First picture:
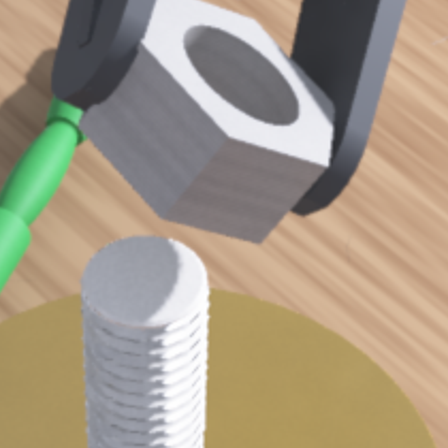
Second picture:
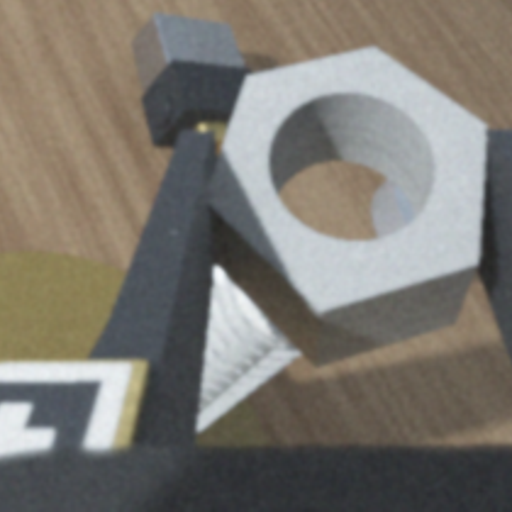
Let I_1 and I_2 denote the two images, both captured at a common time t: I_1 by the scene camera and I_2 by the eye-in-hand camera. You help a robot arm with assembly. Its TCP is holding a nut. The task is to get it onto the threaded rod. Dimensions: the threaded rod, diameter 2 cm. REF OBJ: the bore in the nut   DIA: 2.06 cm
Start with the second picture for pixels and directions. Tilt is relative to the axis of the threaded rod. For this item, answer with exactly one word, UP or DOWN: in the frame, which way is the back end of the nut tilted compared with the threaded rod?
UP

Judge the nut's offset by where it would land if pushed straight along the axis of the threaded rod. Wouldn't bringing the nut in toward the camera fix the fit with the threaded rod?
No

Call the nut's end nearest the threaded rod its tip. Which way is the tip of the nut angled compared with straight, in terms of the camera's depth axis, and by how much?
Away from the camera, 30°
